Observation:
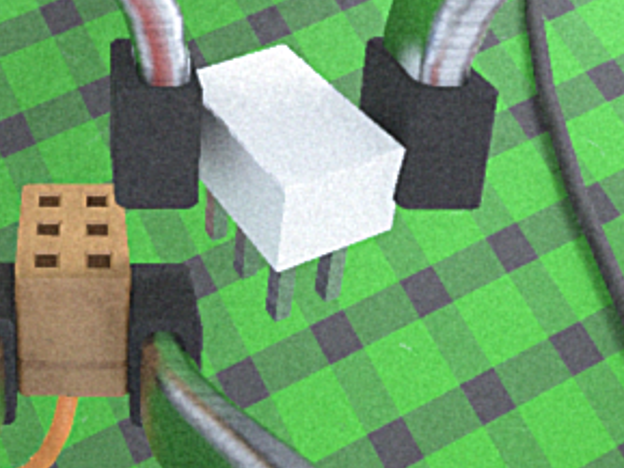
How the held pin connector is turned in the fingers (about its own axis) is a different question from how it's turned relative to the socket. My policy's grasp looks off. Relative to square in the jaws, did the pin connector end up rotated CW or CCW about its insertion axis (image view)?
CCW
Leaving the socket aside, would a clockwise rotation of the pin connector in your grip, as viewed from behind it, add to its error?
No
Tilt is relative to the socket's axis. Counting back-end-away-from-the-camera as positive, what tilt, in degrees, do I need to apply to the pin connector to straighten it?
11 degrees
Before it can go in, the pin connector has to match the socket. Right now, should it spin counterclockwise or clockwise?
clockwise
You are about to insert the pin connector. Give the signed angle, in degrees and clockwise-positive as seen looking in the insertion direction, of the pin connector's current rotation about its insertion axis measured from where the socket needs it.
-23°
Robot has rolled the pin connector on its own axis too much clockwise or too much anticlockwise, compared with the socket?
anticlockwise
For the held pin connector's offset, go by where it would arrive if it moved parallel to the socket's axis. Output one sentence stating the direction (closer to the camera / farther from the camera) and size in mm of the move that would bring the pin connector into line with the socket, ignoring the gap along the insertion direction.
Move it 8.9 mm farther from the camera.
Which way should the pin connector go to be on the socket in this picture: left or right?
left
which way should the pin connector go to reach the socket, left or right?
left
